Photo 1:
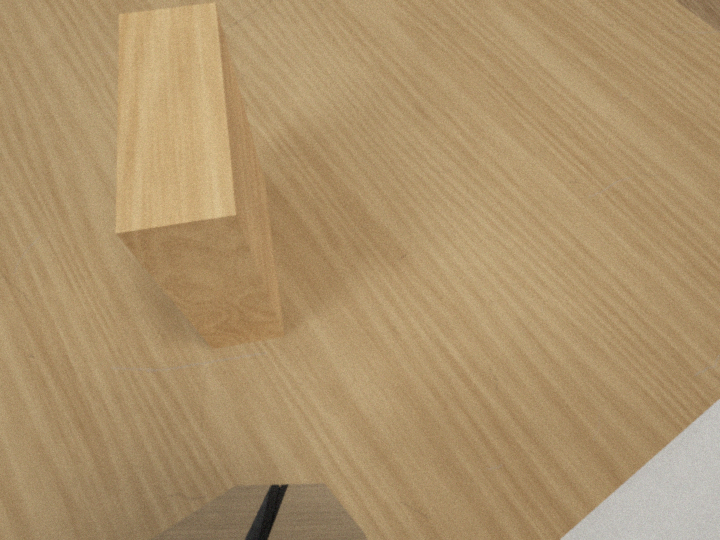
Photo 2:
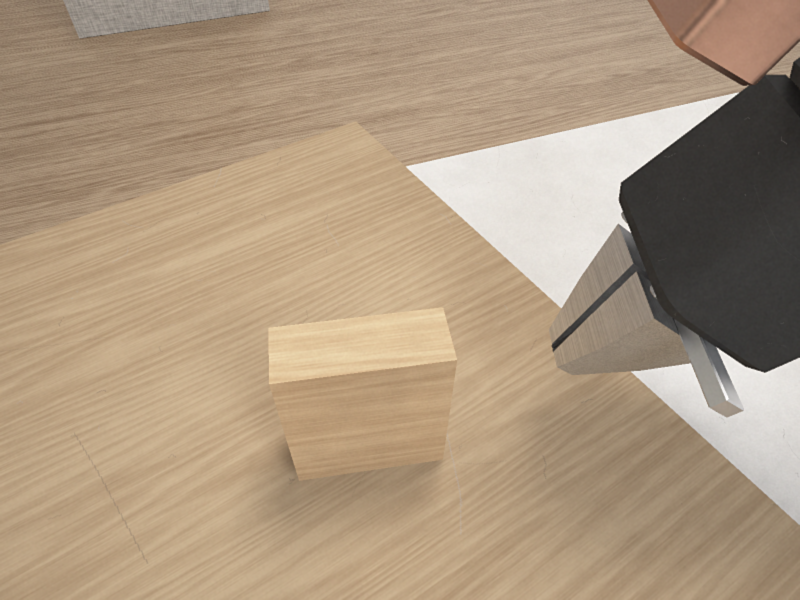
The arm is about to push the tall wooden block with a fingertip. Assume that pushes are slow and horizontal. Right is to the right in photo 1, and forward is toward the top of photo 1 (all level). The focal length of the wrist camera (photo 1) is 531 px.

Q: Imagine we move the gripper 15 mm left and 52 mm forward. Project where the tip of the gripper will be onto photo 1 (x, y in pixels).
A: (232, 275)

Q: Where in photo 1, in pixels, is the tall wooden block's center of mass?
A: (213, 198)

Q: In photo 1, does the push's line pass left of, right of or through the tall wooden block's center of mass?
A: Through it

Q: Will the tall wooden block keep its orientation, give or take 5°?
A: Yes.

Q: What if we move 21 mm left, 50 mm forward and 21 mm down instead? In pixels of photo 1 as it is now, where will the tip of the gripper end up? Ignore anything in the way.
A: (227, 311)
